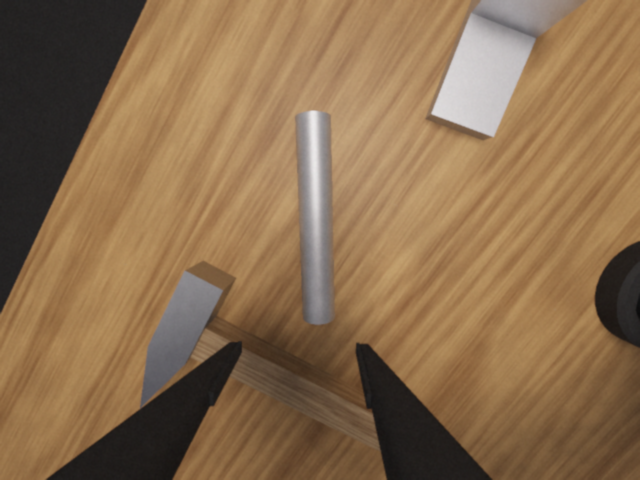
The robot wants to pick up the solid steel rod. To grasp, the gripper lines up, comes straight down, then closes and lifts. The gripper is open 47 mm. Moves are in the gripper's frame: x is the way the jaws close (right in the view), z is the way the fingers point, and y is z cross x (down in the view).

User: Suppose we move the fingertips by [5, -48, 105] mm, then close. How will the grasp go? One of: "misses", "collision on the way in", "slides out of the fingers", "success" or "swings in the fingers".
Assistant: success
